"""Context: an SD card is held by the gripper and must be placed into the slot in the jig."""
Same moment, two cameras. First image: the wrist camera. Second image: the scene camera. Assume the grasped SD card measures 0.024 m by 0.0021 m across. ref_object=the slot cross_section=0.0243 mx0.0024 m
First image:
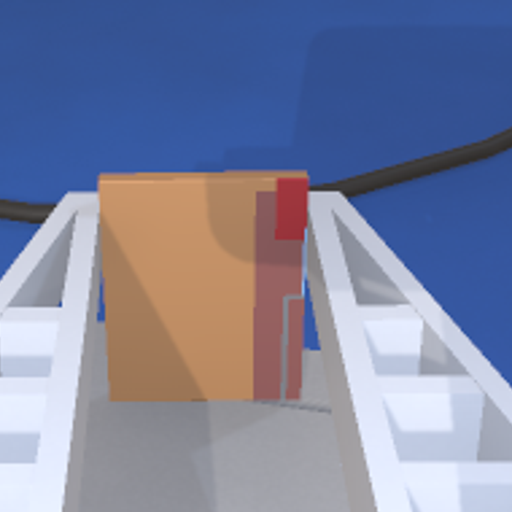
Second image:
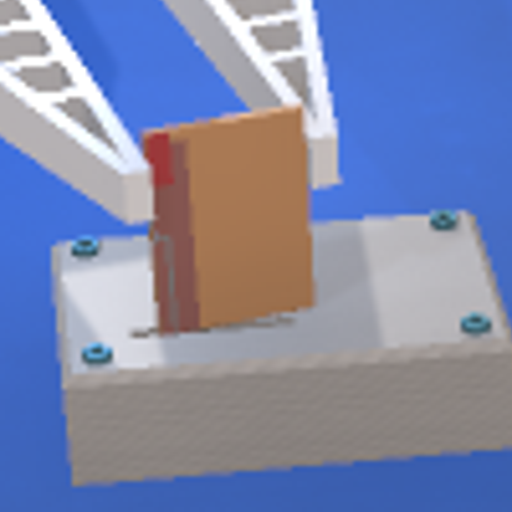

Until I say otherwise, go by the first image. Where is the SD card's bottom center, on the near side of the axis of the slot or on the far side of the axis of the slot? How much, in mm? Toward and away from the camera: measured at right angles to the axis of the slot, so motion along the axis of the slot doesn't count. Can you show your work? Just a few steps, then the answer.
The first image: bottom at (204, 396), slot at (236, 393)
The second image: bottom at (236, 319), slot at (212, 327)
Let g be the gap along the axis, d the offset away from the first image's camera, and s the offset to the right in the first image
s ≈ -4.0 mm
In the first image it looks -0.5 mm out along the axis: 0.77 g + 0.64 d + 0.01 s = -0.5
In the second image it looks 0.9 mm out along the axis: 0.89 g - 0.44 d - 0.11 s = 0.9
Solving: g = 0.1 mm, d = -0.8 mm
Answer: 0.8 mm to the near side

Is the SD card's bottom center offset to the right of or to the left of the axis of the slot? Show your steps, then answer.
Bottom at (204, 396), slot at (236, 393)
Gap along the axis ≈ 0.1 mm
Pushed straight in, it lands at (204, 397)
Its miss has a component of 31.7 px left
Scale that way ≈ 7.9 px/mm
Offset = 31.7 / 7.9 = 4.0 mm
Answer: left

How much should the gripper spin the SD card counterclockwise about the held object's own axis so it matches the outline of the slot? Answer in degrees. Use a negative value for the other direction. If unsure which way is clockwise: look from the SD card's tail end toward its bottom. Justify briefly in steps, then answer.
Across its bottom, its midline runs from (109, 397) to (299, 395)
Matched to the slot, that would run from (113, 383) to (299, 410)
So it's rolled about 13° counterclockwise
Answer: -13

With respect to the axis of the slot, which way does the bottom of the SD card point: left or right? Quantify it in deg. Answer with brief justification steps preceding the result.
Bottom at (204, 396)
30 mm back along its center line: (203, 190)
If it were straight, that would be at (203, 190)
The difference has a component of 0.0 px left
At about 8.67 px/mm, that's 0.0 / 8.67 = 0.0 mm
Its tail end leans asin(0.0 / 30) = 0° that way
Answer: 0 deg

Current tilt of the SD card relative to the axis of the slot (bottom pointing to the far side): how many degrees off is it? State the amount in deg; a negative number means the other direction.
0
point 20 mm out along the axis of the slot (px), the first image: (237, 261)
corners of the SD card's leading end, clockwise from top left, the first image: (110, 392), (299, 389), (300, 400), (109, 403)
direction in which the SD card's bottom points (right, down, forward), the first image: [0.02, 0.90, 0.44]
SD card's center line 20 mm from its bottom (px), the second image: (228, 196)
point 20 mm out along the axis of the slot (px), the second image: (203, 203)
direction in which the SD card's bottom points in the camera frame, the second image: [0.01, 0.81, 0.59]
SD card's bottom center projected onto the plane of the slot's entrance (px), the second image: (236, 320)
